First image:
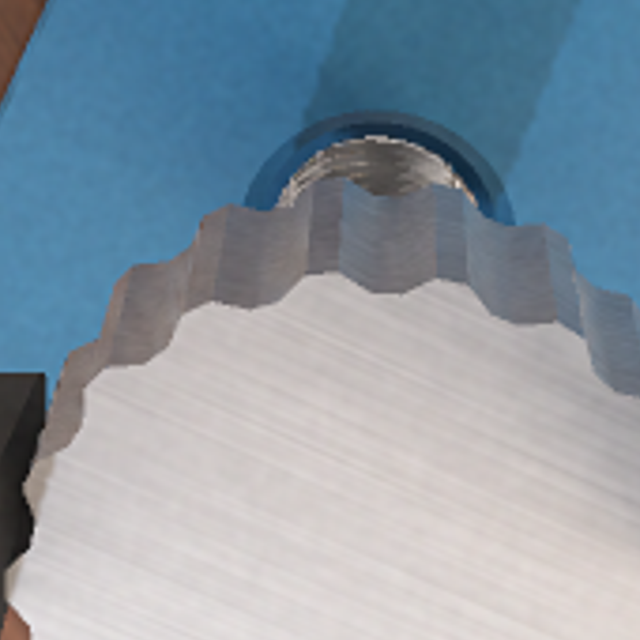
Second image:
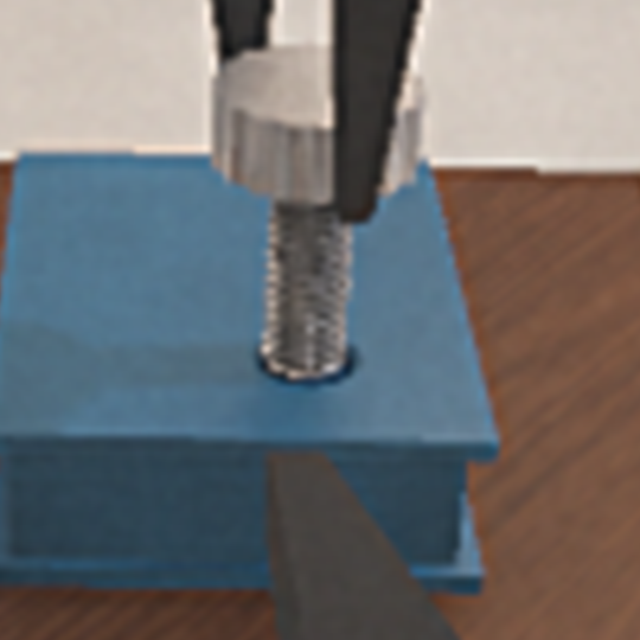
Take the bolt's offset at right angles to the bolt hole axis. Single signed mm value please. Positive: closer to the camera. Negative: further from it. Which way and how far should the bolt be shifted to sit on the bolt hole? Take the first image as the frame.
-0.7
